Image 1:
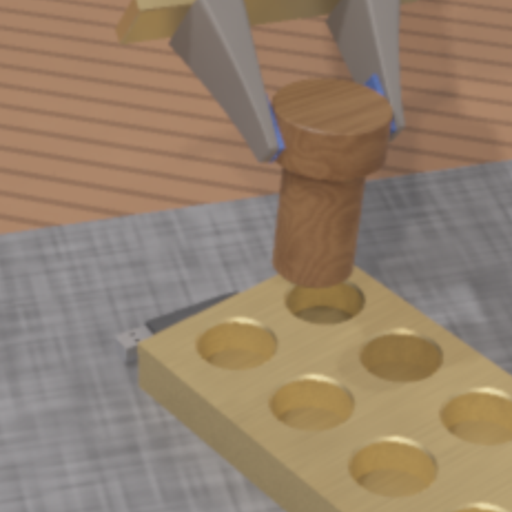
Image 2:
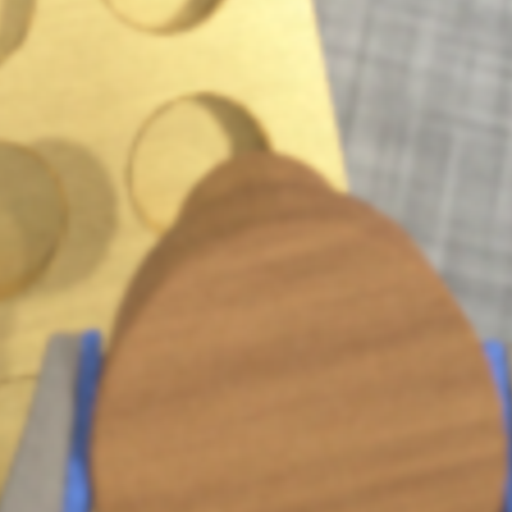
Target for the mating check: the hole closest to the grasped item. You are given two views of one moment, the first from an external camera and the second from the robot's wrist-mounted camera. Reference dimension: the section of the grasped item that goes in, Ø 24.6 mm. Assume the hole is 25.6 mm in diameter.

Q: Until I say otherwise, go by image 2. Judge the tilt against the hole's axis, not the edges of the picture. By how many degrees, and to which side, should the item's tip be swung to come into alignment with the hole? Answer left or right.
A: 6.4 degrees, left
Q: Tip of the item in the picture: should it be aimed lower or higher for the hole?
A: lower
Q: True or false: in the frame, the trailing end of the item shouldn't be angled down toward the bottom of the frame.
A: True
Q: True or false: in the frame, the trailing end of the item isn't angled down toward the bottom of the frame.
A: False
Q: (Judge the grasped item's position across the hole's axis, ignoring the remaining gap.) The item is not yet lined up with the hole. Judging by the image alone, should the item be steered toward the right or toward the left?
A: Toward the left
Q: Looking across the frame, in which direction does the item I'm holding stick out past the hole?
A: To the right.
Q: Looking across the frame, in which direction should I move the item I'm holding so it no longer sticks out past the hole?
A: To the left.
